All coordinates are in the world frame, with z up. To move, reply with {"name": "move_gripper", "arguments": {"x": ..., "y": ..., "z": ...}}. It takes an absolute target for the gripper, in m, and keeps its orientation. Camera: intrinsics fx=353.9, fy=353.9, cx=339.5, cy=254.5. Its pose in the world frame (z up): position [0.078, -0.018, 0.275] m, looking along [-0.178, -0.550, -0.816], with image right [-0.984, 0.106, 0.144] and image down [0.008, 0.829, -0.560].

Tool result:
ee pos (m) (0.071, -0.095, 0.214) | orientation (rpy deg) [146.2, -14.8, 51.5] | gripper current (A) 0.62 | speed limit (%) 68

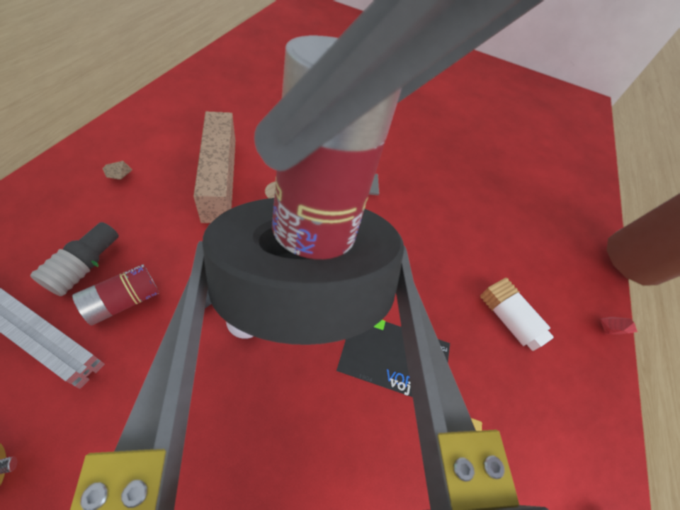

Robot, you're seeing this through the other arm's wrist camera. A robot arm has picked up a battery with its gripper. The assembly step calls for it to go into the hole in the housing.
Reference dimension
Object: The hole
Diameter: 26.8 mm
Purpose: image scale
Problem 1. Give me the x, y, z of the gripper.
(0.071, -0.095, 0.214)
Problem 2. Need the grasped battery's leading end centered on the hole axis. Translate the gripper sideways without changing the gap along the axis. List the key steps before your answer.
Now at (0.071, -0.095, 0.214)
Move by (0.004, -0.003, -0.002)
x: 0.071 + 0.004 = 0.075
y: -0.095 - 0.003 = -0.098
z: 0.214 - 0.002 = 0.212
Answer: {"name": "move_gripper", "arguments": {"x": 0.075, "y": -0.098, "z": 0.212}}
